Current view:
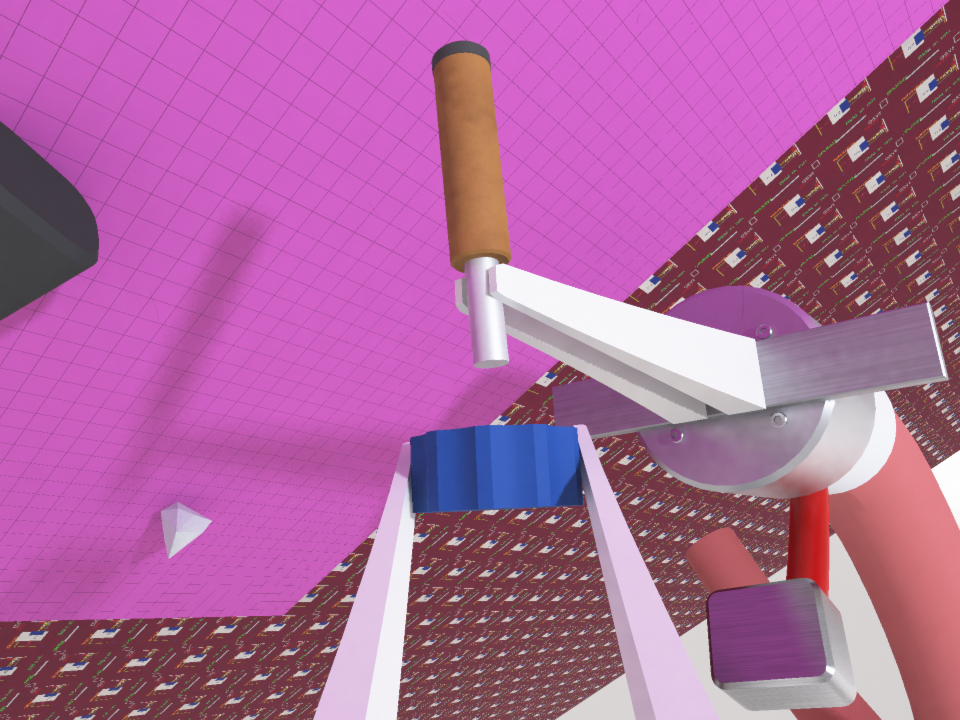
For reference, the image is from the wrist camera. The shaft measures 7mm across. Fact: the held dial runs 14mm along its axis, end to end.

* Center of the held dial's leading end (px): (494, 435)
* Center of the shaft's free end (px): (491, 363)
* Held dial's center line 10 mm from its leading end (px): (497, 489)
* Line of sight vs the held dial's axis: 83.6 deg
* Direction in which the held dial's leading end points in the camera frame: [-0.05, -0.98, 0.21]
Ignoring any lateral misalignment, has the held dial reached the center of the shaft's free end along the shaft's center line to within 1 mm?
No
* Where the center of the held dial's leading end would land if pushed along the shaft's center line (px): (487, 362)
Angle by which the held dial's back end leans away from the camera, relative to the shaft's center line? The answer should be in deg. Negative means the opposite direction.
1.1
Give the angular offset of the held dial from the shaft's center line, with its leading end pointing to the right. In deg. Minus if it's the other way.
2.8
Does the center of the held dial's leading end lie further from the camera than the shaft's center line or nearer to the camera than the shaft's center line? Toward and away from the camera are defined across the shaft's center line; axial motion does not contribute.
Nearer
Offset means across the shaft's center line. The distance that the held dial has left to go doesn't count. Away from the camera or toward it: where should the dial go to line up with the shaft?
Away from it
